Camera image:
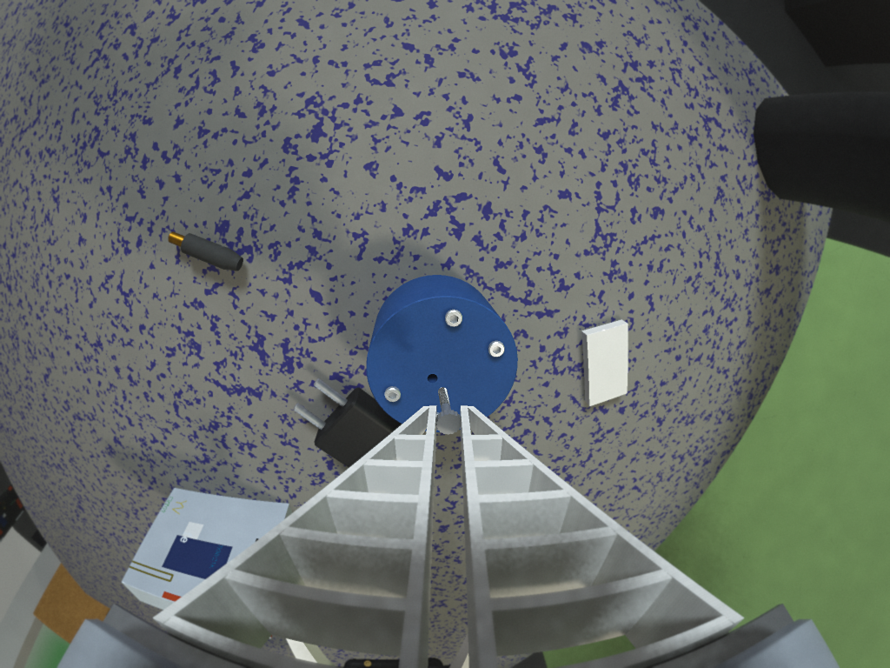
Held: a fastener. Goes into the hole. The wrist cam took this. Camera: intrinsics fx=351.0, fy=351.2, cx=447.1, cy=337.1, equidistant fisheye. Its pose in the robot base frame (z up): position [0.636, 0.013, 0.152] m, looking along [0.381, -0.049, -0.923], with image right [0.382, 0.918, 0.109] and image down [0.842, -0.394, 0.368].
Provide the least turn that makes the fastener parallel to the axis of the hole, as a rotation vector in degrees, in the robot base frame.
[0, 0, 0]
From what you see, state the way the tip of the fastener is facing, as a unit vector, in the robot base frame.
[0.00, 0.00, -1.00]
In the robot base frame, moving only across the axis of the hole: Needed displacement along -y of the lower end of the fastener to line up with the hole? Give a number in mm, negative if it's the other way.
3.8
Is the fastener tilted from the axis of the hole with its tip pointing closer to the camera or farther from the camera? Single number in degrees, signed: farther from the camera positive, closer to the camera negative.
0
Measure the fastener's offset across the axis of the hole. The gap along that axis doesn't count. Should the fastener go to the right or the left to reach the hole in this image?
The left
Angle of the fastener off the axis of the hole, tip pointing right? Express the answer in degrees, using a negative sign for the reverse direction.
0
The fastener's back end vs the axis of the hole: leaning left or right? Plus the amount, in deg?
0°
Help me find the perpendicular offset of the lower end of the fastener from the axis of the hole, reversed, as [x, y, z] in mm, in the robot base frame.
[3.5, -3.8, 0.0]
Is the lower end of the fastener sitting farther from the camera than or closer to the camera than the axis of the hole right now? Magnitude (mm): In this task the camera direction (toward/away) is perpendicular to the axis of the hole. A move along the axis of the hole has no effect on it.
4.4 mm closer
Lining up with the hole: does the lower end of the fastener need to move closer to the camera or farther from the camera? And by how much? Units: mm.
4.4 mm farther
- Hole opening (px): (432, 378)
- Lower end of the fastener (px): (442, 390)
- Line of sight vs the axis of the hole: 29°
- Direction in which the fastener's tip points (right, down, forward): [-0.11, -0.37, 0.92]
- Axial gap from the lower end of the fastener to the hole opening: 17.6 mm
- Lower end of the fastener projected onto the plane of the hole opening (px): (437, 366)
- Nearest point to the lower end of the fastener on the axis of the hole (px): (436, 403)
